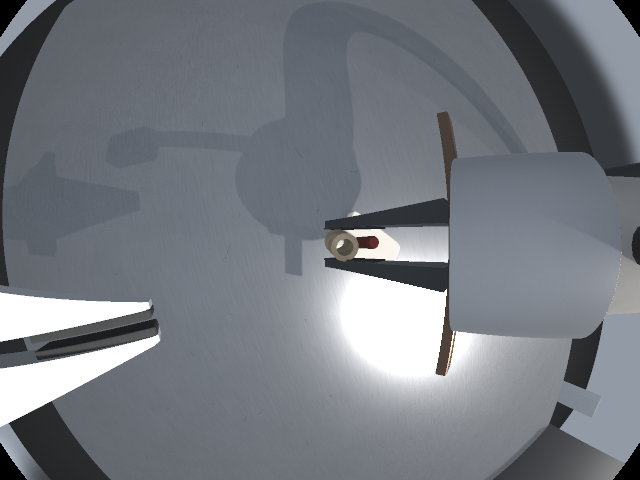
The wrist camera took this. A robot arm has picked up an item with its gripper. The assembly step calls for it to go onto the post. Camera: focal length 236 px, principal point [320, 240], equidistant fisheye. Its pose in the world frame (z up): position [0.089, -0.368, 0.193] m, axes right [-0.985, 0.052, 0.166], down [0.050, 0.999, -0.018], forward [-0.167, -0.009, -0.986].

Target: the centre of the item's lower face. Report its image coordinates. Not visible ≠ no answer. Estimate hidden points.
[336, 240]
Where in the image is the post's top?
[373, 242]
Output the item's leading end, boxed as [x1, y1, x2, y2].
[324, 228, 348, 252]
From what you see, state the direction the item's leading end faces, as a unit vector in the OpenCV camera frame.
[-0.15, -0.16, 0.98]
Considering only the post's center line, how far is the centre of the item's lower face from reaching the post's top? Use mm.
3 mm
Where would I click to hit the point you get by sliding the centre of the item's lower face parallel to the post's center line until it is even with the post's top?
[335, 241]
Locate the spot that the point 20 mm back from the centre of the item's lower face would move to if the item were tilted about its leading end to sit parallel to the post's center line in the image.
[345, 240]
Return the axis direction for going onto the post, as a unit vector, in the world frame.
[0.00, 0.00, -1.00]
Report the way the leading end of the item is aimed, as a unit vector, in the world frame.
[-0.02, -0.18, -0.98]
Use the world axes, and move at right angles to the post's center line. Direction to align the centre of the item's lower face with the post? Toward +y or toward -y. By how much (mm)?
+y, 2 mm
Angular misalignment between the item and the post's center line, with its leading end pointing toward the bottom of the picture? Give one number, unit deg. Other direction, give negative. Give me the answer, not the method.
-10
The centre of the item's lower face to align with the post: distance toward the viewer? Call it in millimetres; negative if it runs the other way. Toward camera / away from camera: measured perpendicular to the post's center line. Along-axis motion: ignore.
-27
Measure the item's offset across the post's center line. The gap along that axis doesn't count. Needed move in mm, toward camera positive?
-27 mm
